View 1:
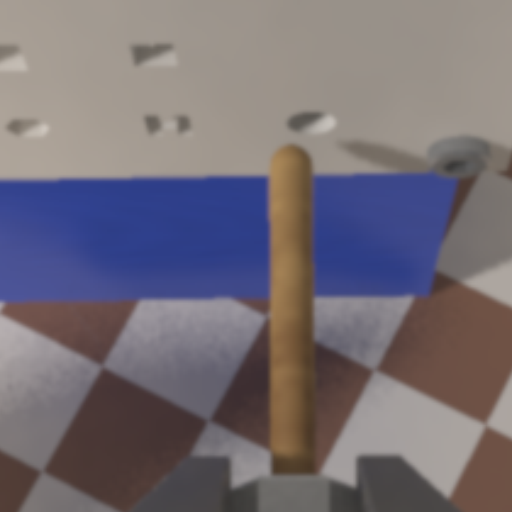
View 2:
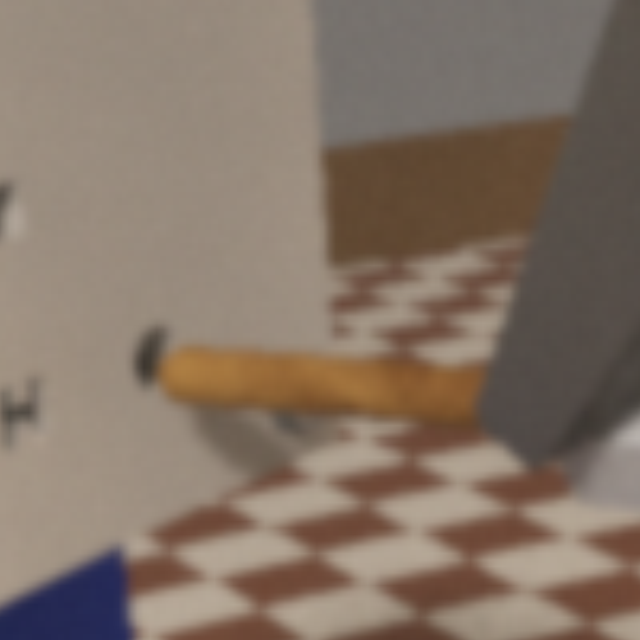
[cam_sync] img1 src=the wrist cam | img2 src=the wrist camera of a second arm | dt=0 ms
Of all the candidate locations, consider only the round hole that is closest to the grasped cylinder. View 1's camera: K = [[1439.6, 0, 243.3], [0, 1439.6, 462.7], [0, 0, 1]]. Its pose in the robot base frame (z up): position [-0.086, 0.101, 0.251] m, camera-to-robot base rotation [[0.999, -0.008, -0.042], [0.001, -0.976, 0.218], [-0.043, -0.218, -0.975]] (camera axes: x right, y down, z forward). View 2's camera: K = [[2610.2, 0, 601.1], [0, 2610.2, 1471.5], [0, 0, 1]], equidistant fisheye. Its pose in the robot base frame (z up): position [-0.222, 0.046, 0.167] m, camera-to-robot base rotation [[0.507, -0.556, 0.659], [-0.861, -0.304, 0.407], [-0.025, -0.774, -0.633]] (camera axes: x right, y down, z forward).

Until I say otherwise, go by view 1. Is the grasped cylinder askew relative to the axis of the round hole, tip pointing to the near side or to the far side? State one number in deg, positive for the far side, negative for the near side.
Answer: +1
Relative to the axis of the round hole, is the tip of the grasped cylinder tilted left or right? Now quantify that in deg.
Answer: 0°
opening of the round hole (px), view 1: (310, 123)
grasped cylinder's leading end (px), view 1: (291, 146)
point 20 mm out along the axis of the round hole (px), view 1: (312, 320)
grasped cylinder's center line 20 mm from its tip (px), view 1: (292, 343)
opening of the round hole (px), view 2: (156, 359)
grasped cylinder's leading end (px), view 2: (165, 374)
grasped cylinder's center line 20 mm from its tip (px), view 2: (407, 392)
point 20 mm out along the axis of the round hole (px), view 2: (395, 383)
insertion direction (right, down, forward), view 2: [-0.86, -0.30, 0.41]
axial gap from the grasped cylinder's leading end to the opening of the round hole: 2.2 mm
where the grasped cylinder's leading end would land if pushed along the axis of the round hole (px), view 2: (139, 371)
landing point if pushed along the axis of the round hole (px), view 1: (291, 125)
